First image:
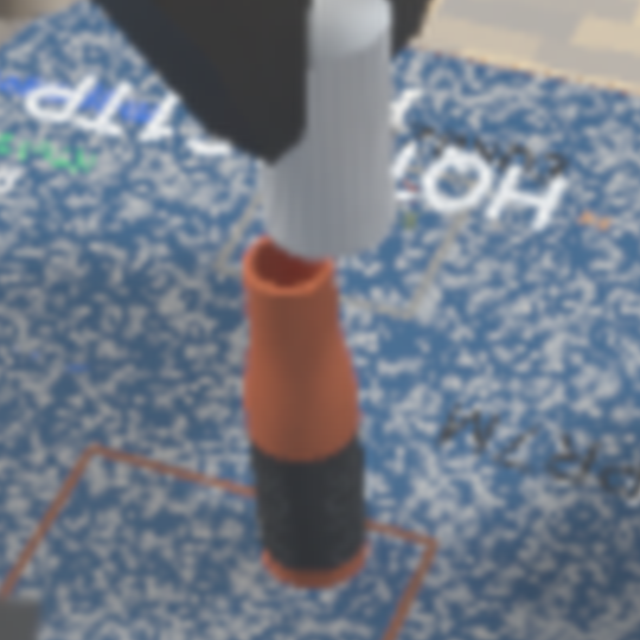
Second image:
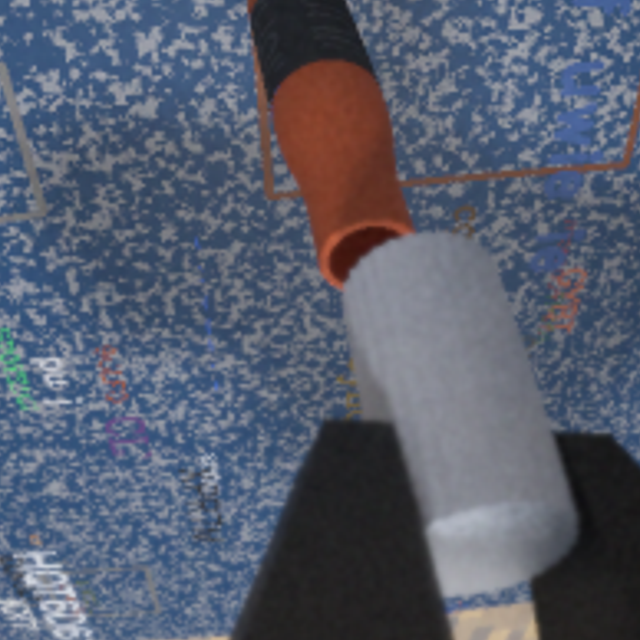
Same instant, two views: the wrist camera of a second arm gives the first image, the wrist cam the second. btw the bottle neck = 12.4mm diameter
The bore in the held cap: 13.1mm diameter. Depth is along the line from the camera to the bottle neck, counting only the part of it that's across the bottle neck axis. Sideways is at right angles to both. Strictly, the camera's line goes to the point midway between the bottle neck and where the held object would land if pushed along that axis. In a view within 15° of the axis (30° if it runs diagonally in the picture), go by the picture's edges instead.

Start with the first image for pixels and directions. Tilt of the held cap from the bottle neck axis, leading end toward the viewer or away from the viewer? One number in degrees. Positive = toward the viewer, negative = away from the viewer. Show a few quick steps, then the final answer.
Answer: If it were straight, the held cap would be seen about 47° from end-on
It's seen about 48° from end-on
Its back end leans 48 - 47 = 1° away from the viewer, so its leading end points toward the viewer
Final answer: 1
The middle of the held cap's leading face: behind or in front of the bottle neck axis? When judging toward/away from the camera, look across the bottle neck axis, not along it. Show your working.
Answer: The first image: leading end at [329, 214], bottle neck at [288, 260]
The second image: leading end at [419, 290], bottle neck at [369, 257]
Let g be the gap along the axis, d the offset away from the first image's camera, and s the offset to the right in the first image
s ≈ 5.7 mm
In the first image it looks 5.4 mm out along the axis: 0.72 g + 0.69 d - 0.01 s = 5.4
In the second image it looks 4.3 mm across the axis (right is positive): -0.97 d - 0.23 s = 4.3
Solving: g = 13.1 mm, d = -5.8 mm
Final answer: In front
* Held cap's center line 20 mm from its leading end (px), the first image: [321, 89]
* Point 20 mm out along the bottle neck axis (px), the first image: [278, 145]
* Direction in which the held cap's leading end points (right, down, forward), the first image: [0.07, 0.65, 0.75]
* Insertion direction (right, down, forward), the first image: [0.08, 0.65, 0.76]
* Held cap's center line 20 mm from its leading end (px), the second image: [461, 448]
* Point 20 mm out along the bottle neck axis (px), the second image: [402, 390]
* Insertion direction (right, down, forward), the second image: [0.03, -0.76, 0.65]
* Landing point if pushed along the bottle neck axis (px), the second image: [394, 207]
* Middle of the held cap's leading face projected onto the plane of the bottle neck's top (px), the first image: [334, 287]
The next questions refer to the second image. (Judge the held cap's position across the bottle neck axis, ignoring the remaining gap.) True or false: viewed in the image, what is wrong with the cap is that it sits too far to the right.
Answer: True
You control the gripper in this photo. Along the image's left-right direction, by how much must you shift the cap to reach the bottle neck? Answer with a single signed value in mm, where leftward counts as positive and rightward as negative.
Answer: +4.5 mm
